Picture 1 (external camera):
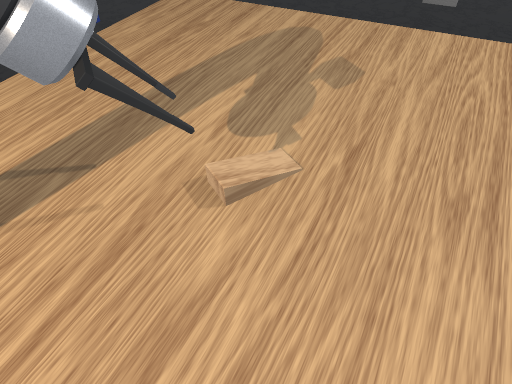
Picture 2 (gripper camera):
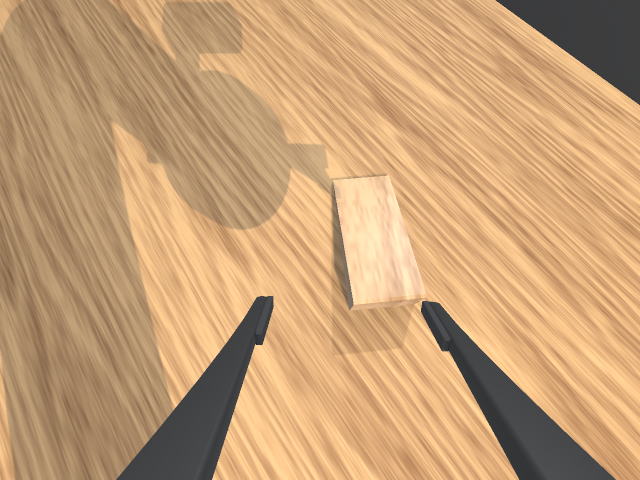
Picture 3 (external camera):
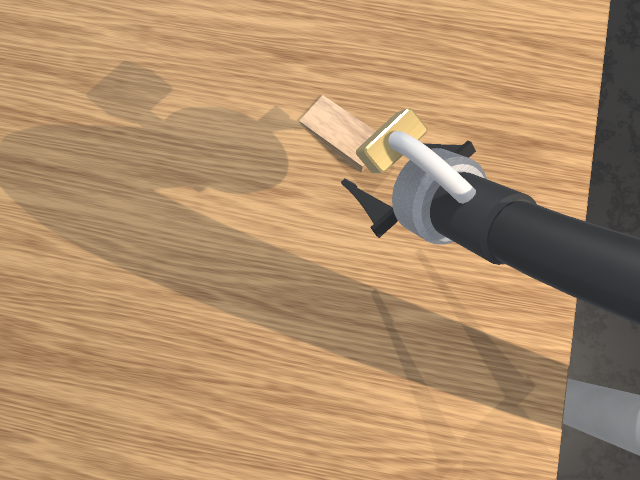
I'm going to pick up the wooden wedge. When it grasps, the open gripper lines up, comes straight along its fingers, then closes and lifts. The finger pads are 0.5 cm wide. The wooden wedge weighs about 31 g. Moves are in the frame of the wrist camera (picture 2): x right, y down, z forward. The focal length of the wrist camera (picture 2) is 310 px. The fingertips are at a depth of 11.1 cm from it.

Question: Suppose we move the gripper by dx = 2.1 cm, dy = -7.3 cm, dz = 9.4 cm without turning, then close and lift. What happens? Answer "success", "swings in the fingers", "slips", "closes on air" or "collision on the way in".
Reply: closes on air

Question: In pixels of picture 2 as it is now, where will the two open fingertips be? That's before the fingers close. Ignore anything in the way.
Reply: (326, 162) and (406, 165)

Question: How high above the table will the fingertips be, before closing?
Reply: 2.0 cm

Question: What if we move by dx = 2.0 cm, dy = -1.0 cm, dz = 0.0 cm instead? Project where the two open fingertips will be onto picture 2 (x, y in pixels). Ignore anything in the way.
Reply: (328, 274) and (475, 279)

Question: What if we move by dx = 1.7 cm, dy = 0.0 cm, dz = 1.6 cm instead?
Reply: (320, 293) and (449, 297)

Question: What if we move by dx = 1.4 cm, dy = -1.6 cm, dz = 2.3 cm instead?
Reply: (314, 252) and (436, 256)
